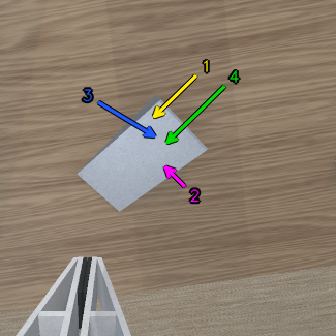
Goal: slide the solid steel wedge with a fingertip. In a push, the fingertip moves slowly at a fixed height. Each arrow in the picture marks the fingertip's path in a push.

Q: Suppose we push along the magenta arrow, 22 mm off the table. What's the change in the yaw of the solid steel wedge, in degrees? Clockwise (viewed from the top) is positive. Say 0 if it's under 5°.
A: 0
